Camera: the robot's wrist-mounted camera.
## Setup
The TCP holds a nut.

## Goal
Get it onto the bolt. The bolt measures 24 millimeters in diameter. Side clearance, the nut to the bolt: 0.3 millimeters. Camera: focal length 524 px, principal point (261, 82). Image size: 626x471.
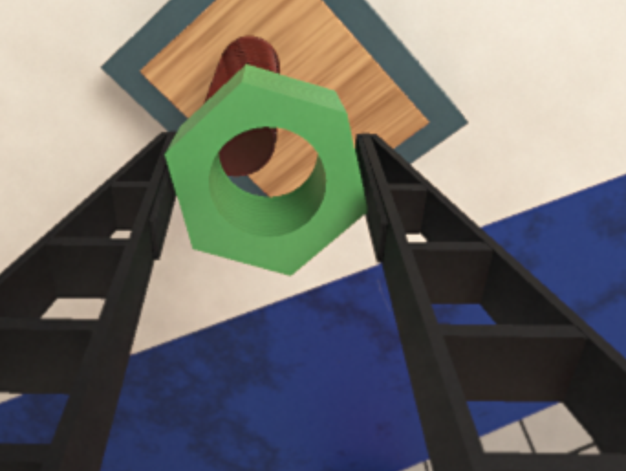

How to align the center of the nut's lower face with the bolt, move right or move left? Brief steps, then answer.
Leading end at (267, 150), bolt at (234, 141)
Gap along the axis ≈ 14.2 mm
Pushed straight on, it lands at (269, 125)
Its miss has a component of 32.6 px right
Scale that way ≈ 3.64 px/mm
Offset = 32.6 / 3.64 = 9.0 mm
Answer: Left
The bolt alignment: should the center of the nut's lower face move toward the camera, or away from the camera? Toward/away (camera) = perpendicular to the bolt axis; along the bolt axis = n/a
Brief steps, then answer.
Leading end at (267, 150), bolt at (234, 141)
Gap along the axis ≈ 14.2 mm
Pushed straight on, it lands at (269, 125)
Its miss has a component of 21.2 px toward the camera
Scale that way ≈ 3.26 px/mm
Offset = 21.2 / 3.26 = 6.5 mm
Answer: Away
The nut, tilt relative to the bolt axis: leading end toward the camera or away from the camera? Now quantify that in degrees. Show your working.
If it were straight, the nut would be seen about 29° from end-on
It's seen about 20° from end-on
Its rear end leans 29 - 20 = 9° toward the camera, so its leading end points away from the camera
Answer: Away, 9°
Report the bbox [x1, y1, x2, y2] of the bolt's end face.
[195, 105, 273, 175]
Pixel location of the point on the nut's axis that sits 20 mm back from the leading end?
(267, 182)
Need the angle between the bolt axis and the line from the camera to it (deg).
28°
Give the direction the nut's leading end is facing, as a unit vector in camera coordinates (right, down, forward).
[0.02, -0.21, 0.98]
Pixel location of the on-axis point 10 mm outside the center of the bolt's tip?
(230, 159)
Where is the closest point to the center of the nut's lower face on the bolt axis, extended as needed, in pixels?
(229, 168)
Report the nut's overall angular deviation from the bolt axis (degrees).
9°
